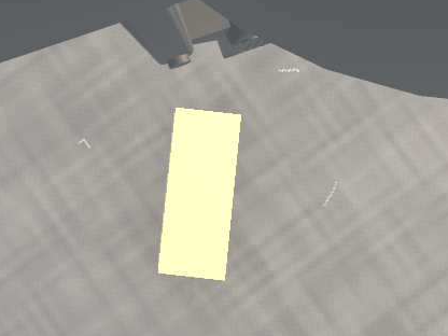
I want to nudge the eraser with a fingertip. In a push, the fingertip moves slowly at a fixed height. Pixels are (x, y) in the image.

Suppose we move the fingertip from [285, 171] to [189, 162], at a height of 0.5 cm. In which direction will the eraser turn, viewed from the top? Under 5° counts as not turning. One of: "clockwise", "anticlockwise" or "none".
anticlockwise
